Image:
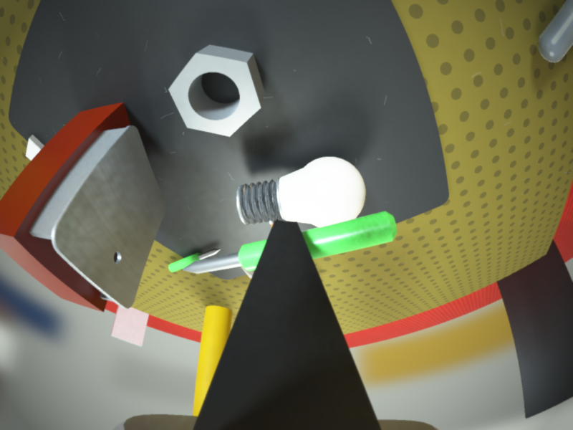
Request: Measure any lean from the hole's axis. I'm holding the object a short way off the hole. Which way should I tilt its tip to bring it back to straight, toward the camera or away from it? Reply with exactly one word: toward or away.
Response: toward
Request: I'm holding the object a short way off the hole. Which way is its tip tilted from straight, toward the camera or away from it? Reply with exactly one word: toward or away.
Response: away
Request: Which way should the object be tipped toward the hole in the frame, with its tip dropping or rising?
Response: rising
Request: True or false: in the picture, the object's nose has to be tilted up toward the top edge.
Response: True
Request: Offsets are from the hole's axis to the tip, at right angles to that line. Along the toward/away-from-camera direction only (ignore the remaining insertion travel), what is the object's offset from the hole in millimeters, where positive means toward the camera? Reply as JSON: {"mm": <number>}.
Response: {"mm": -2.4}
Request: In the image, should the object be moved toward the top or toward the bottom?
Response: Top
